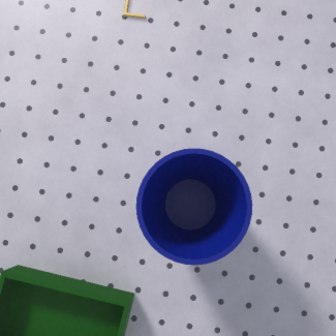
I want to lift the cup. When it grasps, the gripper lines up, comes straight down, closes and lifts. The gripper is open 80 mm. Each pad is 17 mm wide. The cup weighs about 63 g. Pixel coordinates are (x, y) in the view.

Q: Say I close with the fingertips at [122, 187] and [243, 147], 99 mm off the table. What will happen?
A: The fingers miss it, and close on air.
